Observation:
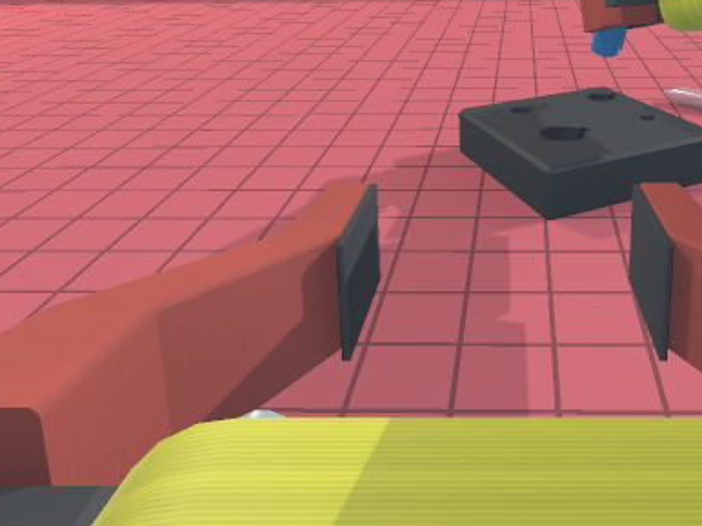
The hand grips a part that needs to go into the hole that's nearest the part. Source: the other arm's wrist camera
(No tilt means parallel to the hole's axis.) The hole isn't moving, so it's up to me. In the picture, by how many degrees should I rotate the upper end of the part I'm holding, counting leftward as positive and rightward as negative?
11°

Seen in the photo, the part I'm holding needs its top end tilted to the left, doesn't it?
Yes

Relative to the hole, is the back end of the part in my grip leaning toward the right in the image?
Yes

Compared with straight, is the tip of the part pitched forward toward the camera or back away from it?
The tip is pitched back away from the camera.

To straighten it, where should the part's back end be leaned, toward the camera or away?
It should be leaned away from the camera.

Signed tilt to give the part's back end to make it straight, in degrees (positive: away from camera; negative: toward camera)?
+15°

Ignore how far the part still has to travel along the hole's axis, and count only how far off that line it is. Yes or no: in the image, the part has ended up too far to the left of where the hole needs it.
No

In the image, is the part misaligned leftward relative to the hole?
No

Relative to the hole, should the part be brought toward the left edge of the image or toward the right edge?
It should be brought toward the left edge.
